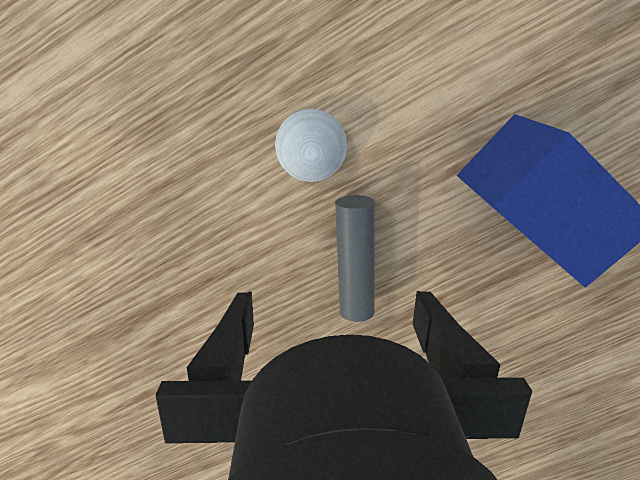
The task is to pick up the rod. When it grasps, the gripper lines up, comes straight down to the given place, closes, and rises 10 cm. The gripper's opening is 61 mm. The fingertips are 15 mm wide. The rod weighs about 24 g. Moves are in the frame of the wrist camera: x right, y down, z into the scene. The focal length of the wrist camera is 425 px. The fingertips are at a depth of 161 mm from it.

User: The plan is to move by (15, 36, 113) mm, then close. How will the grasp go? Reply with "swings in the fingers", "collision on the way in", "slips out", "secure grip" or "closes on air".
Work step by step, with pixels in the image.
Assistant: Open fingertips: (304, 336) and (398, 335)
Their height above the table: 9 mm
Way in: clear.
Between the pads: nothing. They close 12 mm to the side of it.
Answer: closes on air
